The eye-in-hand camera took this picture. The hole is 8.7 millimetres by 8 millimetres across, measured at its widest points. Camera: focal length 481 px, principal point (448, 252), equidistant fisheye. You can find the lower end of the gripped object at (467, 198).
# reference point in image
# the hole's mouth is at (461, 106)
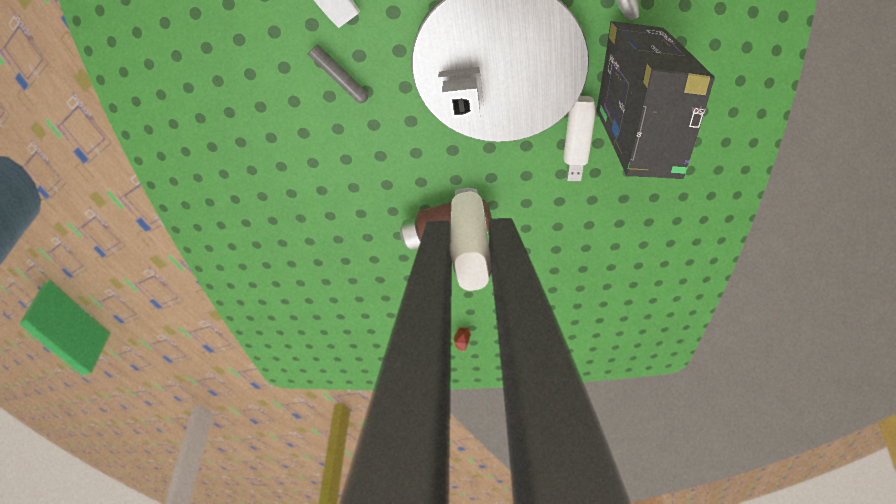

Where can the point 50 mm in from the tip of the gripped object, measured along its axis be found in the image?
(471, 269)
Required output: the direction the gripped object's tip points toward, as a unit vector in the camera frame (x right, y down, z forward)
[0.02, -0.46, 0.89]
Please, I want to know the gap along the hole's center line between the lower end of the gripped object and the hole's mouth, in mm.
67.7 mm
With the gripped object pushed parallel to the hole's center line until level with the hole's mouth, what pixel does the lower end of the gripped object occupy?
(466, 107)
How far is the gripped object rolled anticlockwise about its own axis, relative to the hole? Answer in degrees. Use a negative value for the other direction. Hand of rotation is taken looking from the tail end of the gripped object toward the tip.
3
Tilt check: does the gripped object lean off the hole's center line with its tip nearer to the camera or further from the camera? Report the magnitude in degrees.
Further, 17 deg
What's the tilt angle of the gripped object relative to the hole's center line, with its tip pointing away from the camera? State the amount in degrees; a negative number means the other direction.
17
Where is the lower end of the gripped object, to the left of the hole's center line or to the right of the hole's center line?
Right
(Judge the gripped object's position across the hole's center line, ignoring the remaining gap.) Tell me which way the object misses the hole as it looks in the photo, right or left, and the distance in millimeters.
Right, 2.3 millimeters
